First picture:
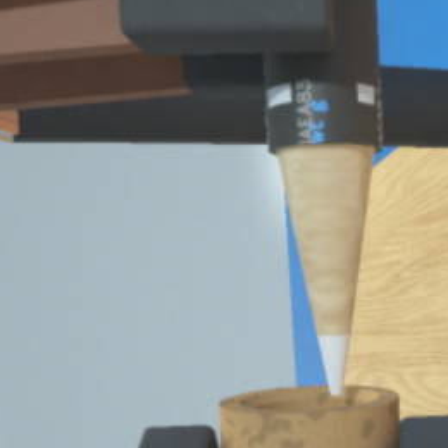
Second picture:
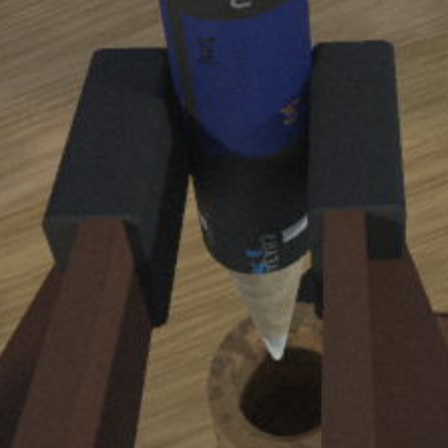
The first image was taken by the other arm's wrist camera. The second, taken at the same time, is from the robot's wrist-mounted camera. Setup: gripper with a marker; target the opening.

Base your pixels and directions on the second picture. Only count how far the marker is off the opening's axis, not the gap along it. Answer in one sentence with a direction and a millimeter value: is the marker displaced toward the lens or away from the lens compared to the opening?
It is displaced 4 mm away from the lens.
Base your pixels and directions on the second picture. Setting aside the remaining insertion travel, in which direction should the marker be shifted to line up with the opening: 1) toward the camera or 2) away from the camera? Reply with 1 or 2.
1
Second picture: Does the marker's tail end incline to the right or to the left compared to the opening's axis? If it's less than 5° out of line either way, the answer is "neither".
neither
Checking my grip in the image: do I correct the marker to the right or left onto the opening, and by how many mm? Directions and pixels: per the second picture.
Right, 1 mm
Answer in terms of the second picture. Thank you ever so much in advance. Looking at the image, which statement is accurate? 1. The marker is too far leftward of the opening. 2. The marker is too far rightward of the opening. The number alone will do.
1
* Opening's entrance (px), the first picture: (310, 397)
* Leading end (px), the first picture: (336, 394)
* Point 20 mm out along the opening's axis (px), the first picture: (305, 270)
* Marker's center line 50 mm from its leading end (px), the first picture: (322, 75)
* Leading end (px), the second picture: (277, 354)
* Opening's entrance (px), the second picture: (288, 376)
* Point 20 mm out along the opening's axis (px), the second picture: (280, 312)
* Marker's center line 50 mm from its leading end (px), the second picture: (255, 172)
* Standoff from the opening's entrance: 0 mm
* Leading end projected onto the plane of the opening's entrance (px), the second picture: (277, 354)
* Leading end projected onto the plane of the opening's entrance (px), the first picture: (336, 395)
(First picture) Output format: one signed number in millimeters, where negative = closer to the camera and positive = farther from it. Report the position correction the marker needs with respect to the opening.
-2
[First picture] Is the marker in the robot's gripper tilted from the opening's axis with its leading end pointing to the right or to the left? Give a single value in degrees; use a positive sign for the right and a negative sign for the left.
0.5
